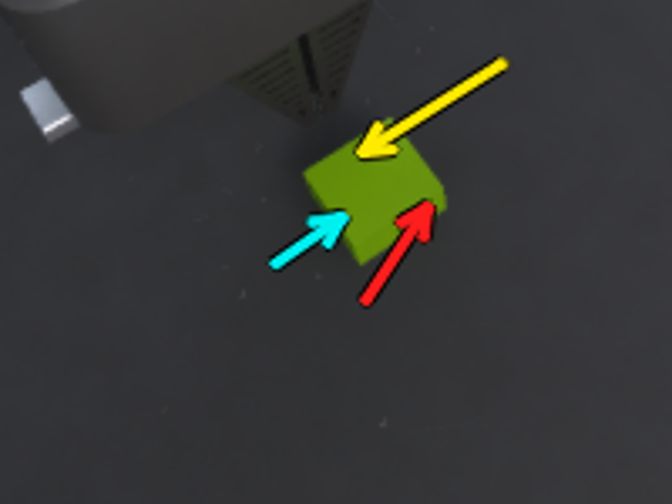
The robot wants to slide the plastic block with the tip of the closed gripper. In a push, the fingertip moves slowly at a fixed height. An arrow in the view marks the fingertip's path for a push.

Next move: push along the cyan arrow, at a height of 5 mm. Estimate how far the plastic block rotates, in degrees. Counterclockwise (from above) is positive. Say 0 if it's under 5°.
0

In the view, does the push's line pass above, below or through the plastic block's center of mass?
Through it

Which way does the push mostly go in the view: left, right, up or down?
right

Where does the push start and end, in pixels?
From (275, 263) to (341, 217)
